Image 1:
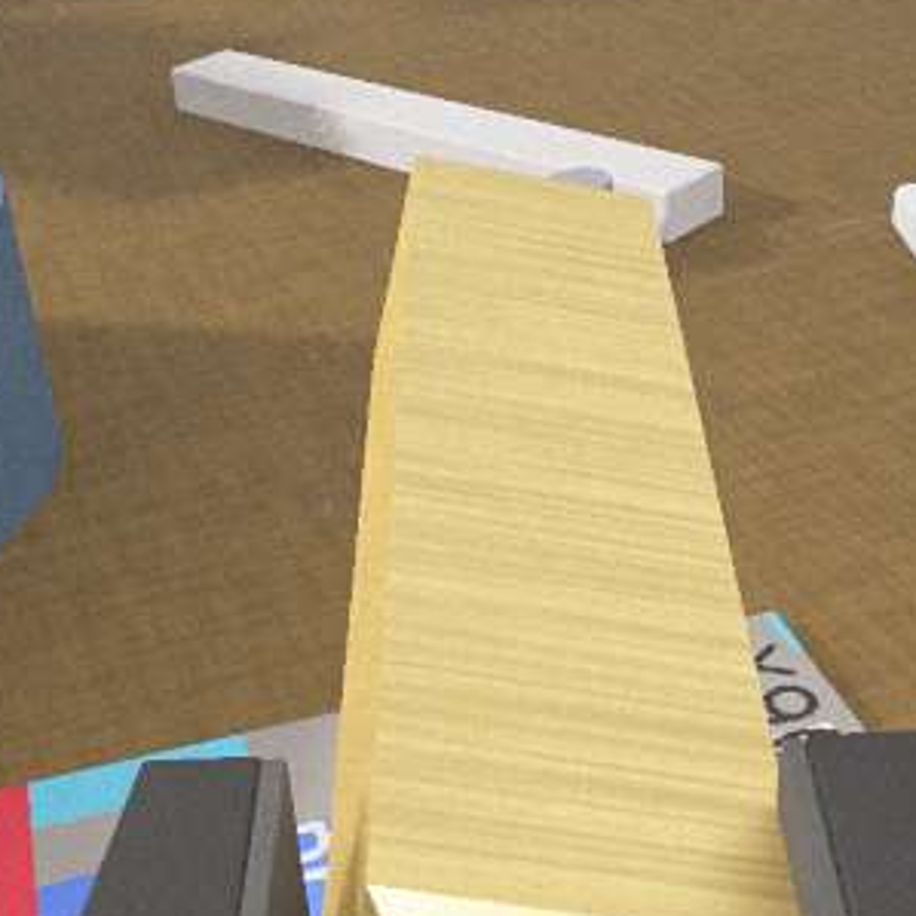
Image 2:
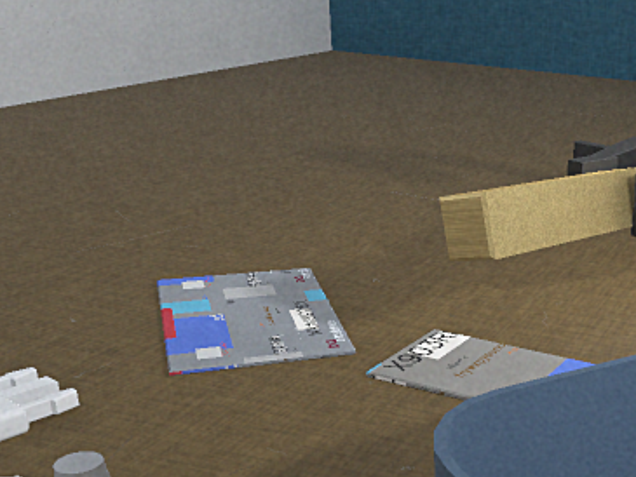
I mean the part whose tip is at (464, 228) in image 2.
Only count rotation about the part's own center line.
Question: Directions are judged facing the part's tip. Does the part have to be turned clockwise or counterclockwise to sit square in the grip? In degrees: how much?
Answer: clockwise, 15°

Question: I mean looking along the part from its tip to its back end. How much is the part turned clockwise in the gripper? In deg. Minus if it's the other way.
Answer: -15

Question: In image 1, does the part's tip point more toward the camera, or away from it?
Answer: away

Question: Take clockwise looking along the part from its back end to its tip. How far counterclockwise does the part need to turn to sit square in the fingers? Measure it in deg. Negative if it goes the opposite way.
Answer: 15
